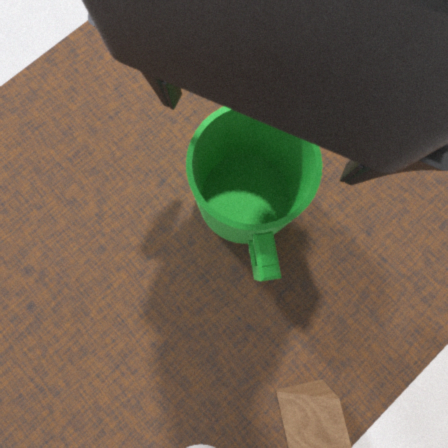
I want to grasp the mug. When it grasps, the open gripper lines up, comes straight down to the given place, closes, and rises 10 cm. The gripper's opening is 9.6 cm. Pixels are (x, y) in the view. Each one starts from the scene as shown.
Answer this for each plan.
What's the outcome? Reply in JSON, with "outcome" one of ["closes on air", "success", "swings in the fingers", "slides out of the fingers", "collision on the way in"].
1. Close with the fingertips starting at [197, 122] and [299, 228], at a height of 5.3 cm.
{"outcome": "success"}
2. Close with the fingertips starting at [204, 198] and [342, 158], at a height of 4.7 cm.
{"outcome": "collision on the way in"}
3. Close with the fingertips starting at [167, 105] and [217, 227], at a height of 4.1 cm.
{"outcome": "collision on the way in"}
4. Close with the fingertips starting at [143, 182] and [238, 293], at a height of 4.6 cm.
{"outcome": "closes on air"}
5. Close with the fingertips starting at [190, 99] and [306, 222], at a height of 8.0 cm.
{"outcome": "closes on air"}
